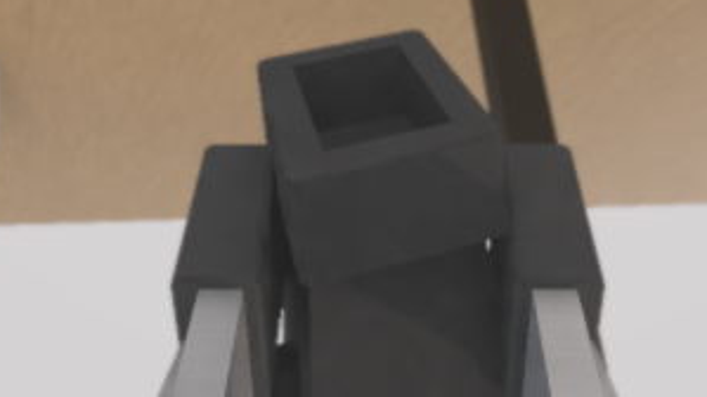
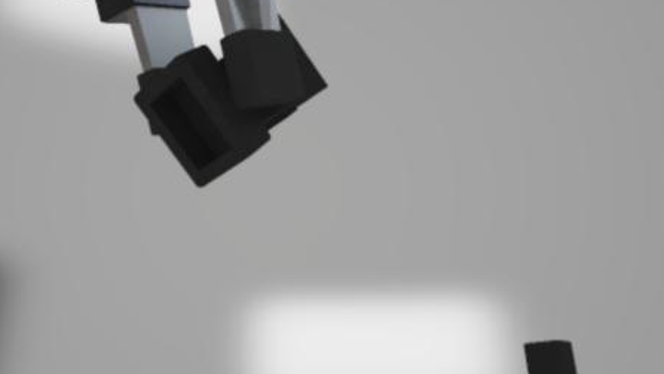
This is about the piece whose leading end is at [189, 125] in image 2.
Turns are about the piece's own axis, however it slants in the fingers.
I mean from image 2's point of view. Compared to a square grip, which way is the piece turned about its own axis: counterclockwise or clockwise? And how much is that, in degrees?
14.7 degrees counterclockwise
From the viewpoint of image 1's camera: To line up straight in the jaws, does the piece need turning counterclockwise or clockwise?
Clockwise
